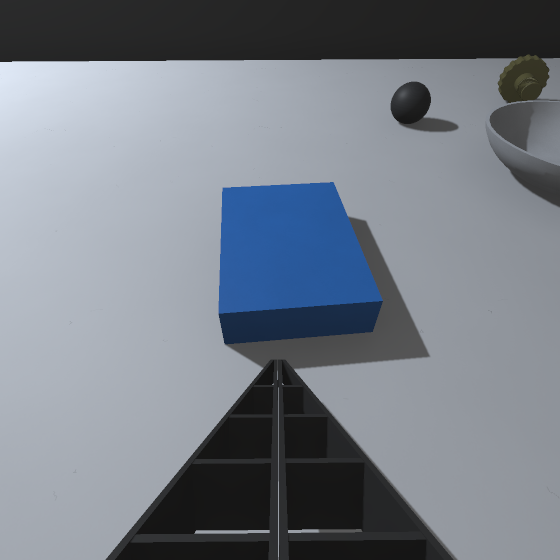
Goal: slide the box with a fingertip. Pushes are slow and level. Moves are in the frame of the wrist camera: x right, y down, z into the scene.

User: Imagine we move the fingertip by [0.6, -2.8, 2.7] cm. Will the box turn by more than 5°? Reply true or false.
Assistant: false

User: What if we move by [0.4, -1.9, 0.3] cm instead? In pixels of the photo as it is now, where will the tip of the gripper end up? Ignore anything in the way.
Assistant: [286, 325]

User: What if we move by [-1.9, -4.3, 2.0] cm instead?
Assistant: [238, 271]
